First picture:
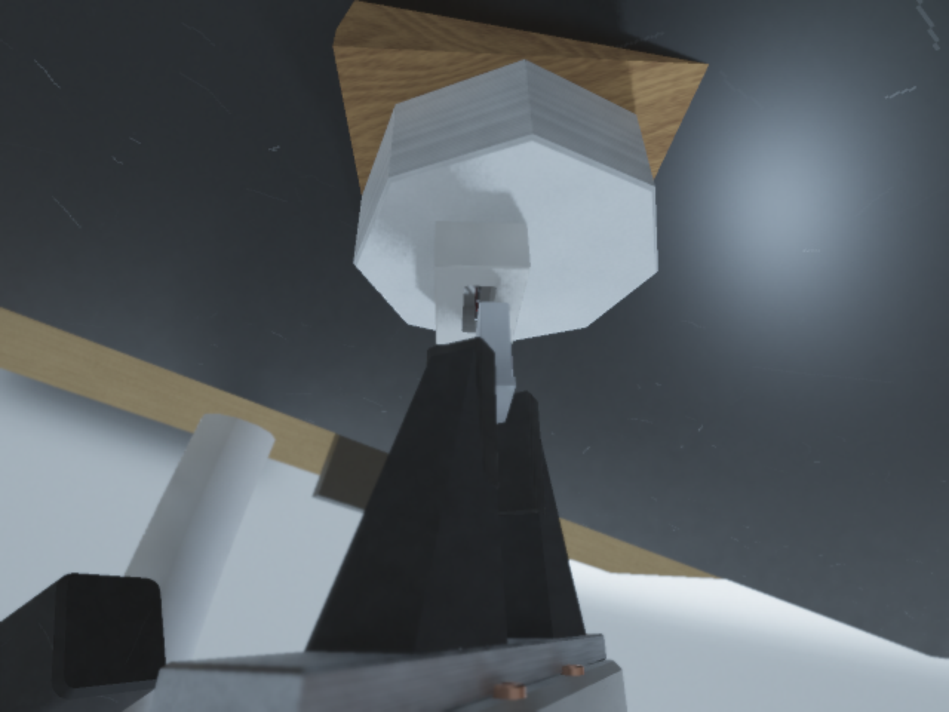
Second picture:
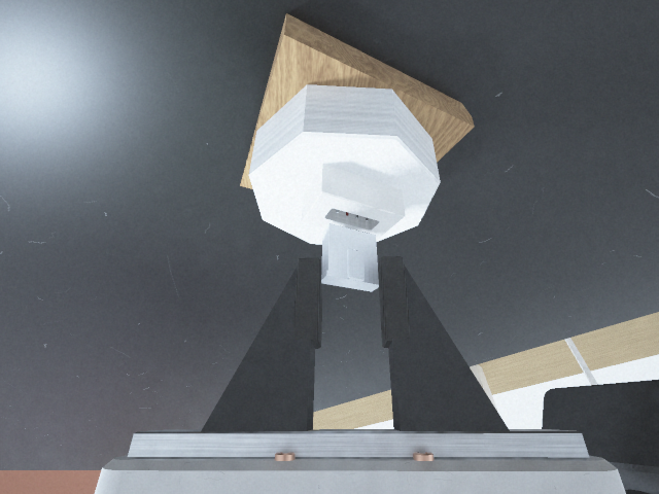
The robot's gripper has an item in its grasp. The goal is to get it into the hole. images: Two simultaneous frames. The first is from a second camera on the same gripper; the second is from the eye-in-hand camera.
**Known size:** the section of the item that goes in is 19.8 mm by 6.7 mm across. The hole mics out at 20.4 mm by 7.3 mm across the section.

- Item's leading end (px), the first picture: [490, 325]
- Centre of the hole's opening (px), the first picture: [477, 311]
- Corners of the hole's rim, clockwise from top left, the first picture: [464, 285], [496, 286], [489, 333], [461, 332]
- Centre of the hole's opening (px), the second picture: [352, 219]
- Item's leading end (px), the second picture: [349, 233]
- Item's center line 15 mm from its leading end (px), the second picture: [350, 268]
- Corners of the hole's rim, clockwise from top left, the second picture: [331, 207], [380, 221], [370, 230], [323, 218]
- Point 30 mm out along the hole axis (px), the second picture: [353, 295]
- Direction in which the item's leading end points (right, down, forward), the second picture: [0.00, -0.89, 0.46]
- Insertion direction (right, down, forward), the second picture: [0.00, -0.89, 0.46]
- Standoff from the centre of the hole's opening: 4.1 mm
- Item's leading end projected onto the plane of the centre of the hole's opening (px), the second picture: [349, 223]
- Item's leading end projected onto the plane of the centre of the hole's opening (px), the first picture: [490, 310]

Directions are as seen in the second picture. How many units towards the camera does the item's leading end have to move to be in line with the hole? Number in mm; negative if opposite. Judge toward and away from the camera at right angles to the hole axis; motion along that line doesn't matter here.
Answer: 2.8

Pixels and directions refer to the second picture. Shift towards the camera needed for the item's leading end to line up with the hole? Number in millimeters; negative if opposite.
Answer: 2.8

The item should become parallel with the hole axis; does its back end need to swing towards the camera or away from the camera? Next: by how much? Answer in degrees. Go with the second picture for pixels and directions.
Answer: 0 degrees

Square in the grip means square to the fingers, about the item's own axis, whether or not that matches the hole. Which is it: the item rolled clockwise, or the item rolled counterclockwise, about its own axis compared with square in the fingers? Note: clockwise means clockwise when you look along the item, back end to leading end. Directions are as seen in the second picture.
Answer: Clockwise

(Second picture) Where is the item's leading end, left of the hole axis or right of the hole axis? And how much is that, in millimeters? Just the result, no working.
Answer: 1.1 mm left

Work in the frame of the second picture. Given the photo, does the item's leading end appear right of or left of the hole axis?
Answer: Left

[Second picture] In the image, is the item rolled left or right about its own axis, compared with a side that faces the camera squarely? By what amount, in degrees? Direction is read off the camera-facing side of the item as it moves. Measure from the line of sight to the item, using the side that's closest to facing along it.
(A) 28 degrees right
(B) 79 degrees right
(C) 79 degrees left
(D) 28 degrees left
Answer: A

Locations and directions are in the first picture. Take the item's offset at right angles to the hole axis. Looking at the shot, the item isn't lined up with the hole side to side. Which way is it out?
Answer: Right

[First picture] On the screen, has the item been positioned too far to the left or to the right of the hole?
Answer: It has been positioned too far to the right.
